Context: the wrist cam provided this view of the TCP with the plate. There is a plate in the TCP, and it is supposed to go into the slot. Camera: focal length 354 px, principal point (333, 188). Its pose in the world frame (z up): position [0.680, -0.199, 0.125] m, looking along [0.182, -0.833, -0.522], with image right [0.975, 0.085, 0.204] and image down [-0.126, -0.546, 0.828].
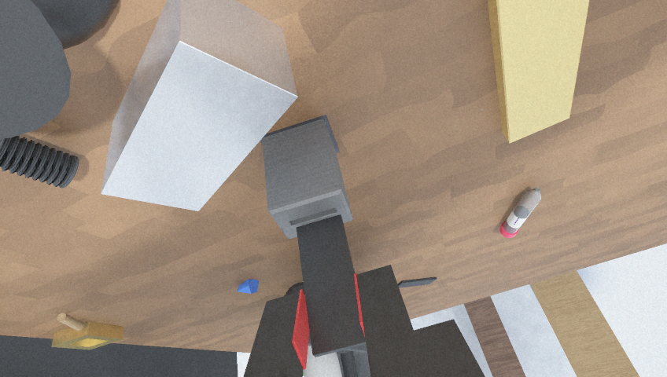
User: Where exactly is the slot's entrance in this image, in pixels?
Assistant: (313, 217)
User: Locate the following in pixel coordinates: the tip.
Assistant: (319, 222)
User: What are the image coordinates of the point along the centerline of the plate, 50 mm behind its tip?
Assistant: (339, 333)
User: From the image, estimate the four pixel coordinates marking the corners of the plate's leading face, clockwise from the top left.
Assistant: (296, 227), (340, 214), (342, 217), (298, 230)
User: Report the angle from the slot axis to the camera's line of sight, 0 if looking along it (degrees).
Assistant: 55 degrees
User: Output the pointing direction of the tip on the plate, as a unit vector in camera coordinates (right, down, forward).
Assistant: [-0.17, -0.76, 0.62]
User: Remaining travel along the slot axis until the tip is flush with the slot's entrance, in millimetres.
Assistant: 2 mm
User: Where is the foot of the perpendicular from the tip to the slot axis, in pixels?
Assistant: (313, 220)
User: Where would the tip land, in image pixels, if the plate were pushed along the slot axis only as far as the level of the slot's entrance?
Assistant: (318, 219)
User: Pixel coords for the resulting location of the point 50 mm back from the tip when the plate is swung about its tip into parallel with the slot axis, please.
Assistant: (339, 333)
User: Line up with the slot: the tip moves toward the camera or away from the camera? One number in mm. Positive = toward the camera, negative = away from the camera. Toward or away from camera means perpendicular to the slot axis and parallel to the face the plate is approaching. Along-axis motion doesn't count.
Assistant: 2
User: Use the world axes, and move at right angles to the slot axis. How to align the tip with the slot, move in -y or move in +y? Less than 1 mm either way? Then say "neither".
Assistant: +y
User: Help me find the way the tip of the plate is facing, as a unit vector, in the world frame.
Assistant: [0.04, -0.12, -0.99]
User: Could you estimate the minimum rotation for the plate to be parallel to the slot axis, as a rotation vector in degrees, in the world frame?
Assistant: [0, 0, 0]
